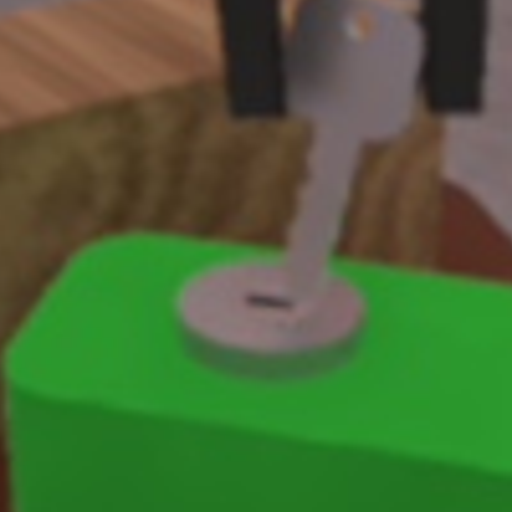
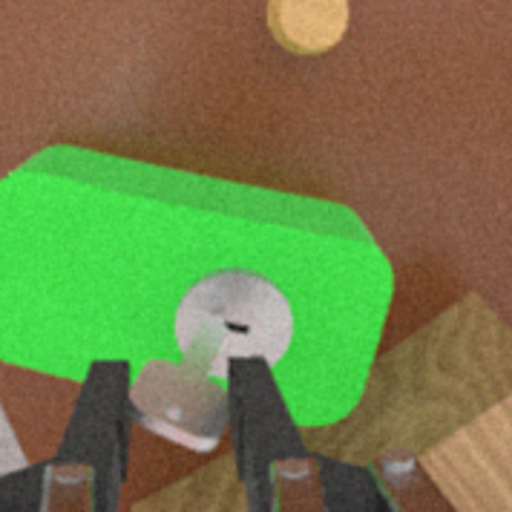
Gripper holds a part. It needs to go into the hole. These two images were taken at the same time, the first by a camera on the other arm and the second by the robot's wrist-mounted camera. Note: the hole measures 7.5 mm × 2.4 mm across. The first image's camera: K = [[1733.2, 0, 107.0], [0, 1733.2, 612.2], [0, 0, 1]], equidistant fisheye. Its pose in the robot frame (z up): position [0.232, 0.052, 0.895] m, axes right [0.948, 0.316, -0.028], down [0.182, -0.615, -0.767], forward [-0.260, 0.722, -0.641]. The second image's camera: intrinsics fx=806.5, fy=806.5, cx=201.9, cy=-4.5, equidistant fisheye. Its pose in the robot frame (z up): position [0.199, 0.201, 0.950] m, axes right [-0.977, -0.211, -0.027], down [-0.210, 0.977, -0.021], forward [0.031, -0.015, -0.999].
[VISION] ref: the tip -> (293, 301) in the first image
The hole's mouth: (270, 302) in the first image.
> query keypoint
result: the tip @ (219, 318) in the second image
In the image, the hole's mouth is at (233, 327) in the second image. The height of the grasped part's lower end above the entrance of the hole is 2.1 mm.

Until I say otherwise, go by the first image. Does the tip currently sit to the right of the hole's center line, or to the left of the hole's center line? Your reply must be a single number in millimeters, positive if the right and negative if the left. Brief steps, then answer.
Tip at (293, 301), hole at (270, 302)
Gap along the axis ≈ 2.1 mm
Pushed straight in, it lands at (293, 314)
Its miss has a component of 23.6 px to the right
Scale that way ≈ 6.69 px/mm
Offset = 23.6 / 6.69 = 3.5 mm
Answer: 3.5
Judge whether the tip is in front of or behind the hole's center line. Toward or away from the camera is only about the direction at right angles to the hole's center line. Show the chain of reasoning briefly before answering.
The first image: tip at (293, 301), hole at (270, 302)
The second image: tip at (219, 318), hole at (233, 327)
Let g be the gap along the axis, d the offset away from the first image's camera, and s the offset to the right in the first image
s ≈ 3.5 mm
In the first image it looks 0.2 mm out along the axis: 0.87 g + 0.49 d = 0.2
In the second image it looks -2.4 mm out along the axis: 0.38 g + 0.92 d - 0.02 s = -2.4
Solving: g = 2.2 mm, d = -3.4 mm
Answer: In front
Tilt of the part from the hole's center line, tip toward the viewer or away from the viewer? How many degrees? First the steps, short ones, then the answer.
If it were straight, the part would be seen about 60° from end-on
It's seen about 67° from end-on
Its tail end leans 67 - 60 = 7° away from the viewer, so its tip points toward the viewer
Answer: Toward, 7°
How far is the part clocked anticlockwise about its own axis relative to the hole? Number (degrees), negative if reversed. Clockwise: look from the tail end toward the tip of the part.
-11
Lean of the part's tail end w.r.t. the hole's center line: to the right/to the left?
Right
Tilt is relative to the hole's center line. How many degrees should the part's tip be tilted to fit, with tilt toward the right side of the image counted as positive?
11°
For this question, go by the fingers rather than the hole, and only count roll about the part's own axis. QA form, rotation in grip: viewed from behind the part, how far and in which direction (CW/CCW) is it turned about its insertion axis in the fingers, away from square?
23° CW
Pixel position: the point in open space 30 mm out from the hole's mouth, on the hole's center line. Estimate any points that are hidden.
(274, 119)
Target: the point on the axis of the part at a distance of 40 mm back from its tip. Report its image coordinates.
(356, 48)
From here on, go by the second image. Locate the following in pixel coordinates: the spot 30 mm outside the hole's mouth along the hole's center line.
(235, 381)
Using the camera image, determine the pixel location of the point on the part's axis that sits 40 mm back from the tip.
(177, 408)
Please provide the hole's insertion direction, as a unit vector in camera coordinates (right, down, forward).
[0.03, 0.02, 1.00]
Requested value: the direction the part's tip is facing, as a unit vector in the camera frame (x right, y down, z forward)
[0.22, -0.08, 0.97]
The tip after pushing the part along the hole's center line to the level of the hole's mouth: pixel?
(219, 314)
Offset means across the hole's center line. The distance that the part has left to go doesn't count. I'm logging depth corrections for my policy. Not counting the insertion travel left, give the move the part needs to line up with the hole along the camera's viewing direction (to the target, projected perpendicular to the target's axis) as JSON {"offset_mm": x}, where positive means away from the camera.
{"offset_mm": 3.4}
